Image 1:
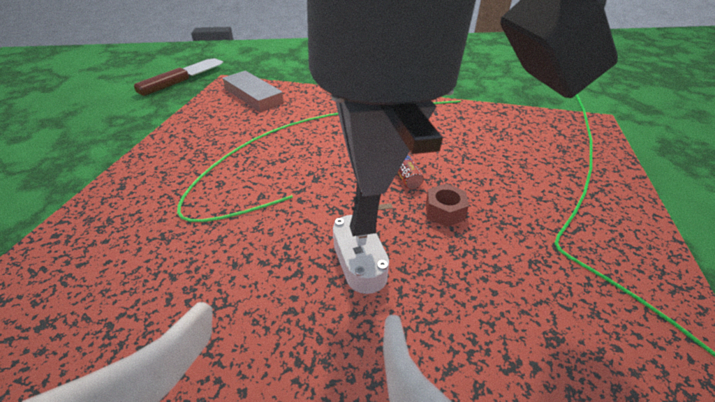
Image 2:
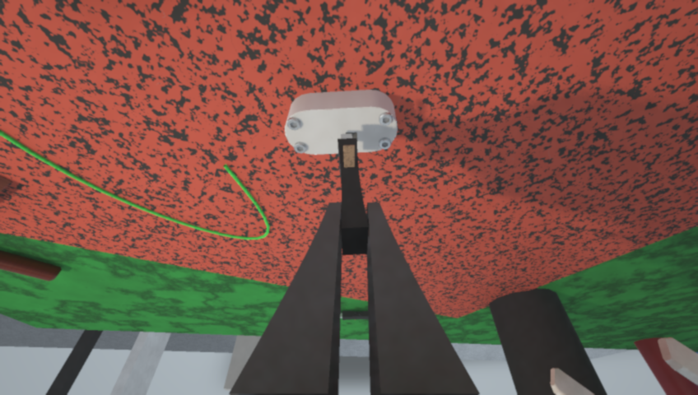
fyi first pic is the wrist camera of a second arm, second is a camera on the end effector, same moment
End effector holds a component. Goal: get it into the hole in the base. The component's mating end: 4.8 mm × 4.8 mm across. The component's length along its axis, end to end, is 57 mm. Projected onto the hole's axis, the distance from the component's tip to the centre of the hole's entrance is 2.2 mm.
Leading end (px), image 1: (360, 243)
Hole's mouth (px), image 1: (358, 250)
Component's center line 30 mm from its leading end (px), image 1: (366, 206)
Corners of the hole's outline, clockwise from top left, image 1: (352, 247), (360, 245), (363, 252), (355, 254)
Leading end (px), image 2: (346, 136)
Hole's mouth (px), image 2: (351, 137)
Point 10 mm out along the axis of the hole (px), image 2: (351, 151)
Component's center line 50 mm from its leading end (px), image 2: (353, 224)
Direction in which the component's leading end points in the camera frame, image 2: [-0.07, -0.70, 0.71]
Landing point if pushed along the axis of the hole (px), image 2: (346, 133)
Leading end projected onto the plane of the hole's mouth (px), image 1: (360, 246)
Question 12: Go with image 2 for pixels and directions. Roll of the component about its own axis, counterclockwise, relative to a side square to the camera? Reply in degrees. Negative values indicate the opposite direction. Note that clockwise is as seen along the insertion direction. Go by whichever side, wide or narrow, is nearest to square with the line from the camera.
-3
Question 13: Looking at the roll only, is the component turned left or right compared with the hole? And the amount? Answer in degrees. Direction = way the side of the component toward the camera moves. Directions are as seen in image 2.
Right, 3°
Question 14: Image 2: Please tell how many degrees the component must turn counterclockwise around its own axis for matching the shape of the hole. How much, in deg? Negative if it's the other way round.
3
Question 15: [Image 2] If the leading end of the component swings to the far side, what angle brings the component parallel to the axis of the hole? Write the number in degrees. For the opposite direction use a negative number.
-5
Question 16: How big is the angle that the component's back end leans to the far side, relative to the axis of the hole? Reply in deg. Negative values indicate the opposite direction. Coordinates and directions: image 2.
-5
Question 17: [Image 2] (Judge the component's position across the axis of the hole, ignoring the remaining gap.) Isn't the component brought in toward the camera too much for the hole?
Yes
